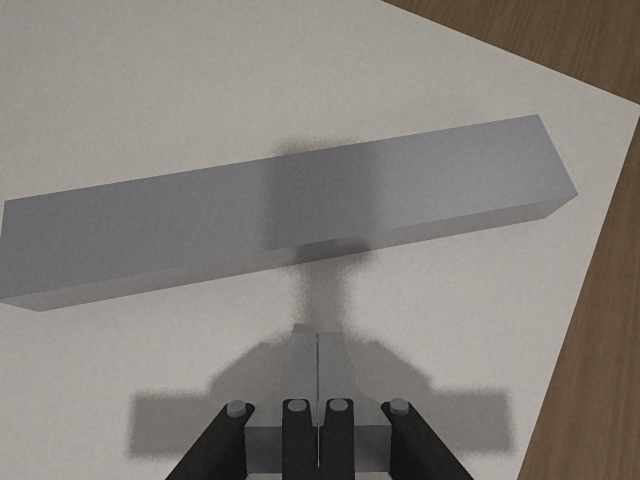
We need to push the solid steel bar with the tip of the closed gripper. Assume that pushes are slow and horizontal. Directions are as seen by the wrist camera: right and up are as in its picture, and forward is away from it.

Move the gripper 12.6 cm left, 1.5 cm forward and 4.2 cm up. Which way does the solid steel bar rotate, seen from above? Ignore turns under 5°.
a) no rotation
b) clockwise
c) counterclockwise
b

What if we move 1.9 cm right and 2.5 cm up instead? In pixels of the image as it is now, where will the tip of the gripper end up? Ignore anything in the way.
[369, 281]

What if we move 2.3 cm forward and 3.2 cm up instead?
[317, 259]

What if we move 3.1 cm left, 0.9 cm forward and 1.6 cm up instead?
[239, 303]

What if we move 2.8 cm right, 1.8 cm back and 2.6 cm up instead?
[404, 286]
